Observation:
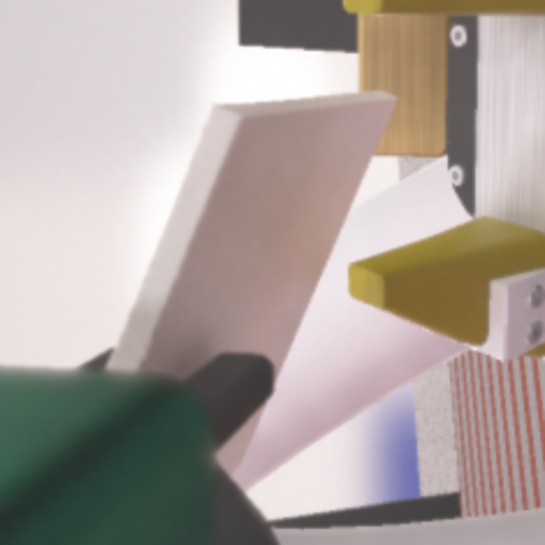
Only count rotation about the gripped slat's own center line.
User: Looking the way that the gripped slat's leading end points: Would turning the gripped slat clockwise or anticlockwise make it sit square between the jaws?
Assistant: Anticlockwise
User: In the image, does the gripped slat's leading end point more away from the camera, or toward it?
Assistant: Away
